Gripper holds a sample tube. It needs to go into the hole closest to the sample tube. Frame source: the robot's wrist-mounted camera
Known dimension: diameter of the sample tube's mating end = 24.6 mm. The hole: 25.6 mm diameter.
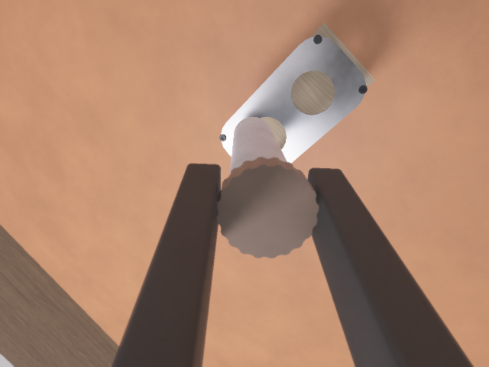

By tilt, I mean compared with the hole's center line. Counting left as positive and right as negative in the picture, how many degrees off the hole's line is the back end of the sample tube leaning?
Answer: -16°
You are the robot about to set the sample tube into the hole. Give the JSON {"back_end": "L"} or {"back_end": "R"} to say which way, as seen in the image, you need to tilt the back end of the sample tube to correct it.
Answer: {"back_end": "L"}
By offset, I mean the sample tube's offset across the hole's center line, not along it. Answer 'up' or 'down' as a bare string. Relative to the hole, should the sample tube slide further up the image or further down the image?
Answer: down
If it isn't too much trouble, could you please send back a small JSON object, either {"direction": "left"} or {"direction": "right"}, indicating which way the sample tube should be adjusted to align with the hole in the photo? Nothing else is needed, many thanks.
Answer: {"direction": "right"}
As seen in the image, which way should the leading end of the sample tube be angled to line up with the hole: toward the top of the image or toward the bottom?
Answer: top
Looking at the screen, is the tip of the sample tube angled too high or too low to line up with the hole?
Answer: Too low
